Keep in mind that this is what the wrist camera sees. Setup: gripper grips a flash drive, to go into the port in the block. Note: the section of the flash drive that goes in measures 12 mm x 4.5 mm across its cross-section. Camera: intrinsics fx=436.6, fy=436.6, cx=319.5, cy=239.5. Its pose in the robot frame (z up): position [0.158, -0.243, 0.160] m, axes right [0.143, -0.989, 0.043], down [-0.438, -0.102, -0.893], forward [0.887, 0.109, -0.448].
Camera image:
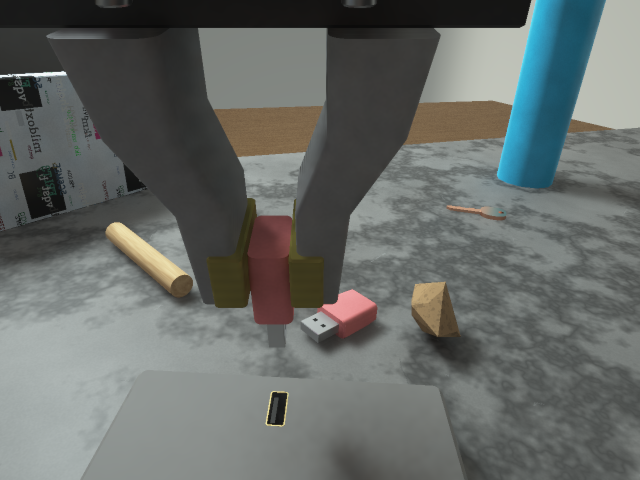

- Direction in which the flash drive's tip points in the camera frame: [0.00, 0.81, 0.59]
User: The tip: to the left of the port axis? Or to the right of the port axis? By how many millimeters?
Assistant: 0.4 mm right
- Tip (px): [278, 331]
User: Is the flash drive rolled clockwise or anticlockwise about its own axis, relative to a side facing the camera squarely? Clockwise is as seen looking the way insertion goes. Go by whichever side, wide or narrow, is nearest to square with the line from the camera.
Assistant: Clockwise
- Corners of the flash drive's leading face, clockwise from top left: [272, 315], [288, 315], [285, 348], [268, 348]
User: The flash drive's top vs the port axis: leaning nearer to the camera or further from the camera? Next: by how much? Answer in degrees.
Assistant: 9° nearer
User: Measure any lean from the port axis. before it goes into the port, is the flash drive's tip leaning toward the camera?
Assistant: no
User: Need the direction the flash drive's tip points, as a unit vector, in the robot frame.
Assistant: [0.17, -0.02, -0.99]
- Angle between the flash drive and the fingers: 0°
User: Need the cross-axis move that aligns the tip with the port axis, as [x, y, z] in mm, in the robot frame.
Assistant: [-3.8, -0.5, 0.0]
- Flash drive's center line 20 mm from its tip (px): [274, 277]
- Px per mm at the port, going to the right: 3.4
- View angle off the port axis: 42°
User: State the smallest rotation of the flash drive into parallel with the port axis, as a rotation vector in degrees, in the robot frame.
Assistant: [1, 10, 0]
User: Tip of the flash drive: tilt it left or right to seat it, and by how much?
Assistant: Left by 3°
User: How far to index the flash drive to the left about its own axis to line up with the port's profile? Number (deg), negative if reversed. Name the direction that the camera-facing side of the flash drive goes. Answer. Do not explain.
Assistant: 2
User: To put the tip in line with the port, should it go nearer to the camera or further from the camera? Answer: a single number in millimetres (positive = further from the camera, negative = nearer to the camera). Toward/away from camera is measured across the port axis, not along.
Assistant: -3.8
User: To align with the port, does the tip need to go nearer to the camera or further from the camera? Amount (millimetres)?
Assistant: 3.8 mm nearer
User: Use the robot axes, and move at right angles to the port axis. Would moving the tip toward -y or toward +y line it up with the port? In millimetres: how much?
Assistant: 0.5 mm -y
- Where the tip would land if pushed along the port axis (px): [278, 398]
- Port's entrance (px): [277, 408]
